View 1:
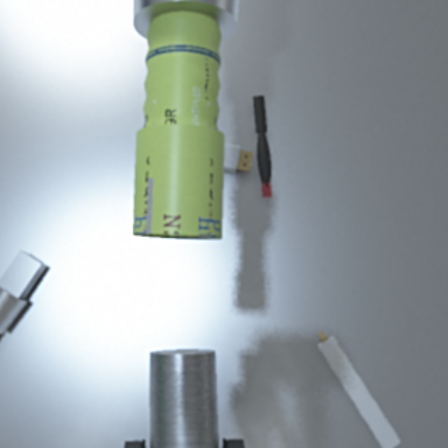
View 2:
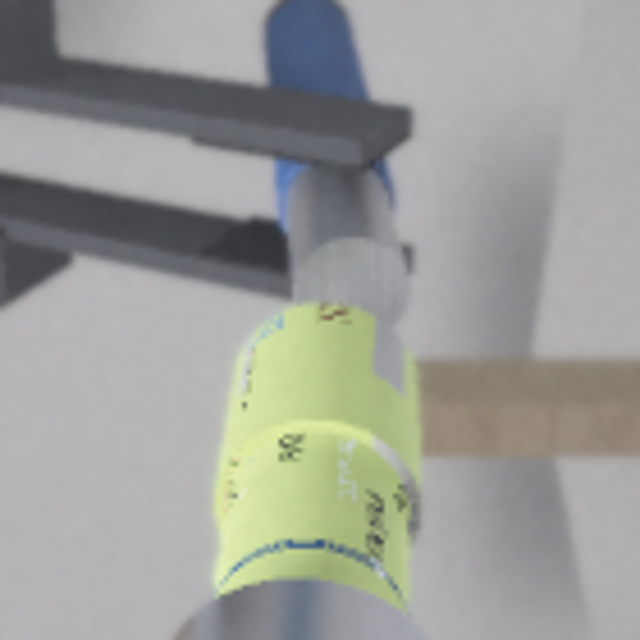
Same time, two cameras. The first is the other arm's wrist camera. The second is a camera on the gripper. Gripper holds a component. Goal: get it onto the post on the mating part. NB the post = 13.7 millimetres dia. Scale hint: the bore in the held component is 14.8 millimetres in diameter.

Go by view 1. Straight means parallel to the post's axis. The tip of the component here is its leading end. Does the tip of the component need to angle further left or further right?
Further right
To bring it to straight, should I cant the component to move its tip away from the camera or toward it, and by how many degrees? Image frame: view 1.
Tip toward the camera, 5°
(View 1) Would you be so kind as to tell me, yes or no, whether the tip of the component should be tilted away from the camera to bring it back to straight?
No
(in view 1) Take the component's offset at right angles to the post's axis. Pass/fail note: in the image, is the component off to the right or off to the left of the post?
Off to the left
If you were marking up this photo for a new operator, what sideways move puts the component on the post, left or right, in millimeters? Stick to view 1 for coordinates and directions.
Right, 0.7 mm
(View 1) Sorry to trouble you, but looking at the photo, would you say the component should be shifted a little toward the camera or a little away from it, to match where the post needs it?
away
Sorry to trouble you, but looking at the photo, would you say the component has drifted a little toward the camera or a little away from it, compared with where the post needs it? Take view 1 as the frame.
toward
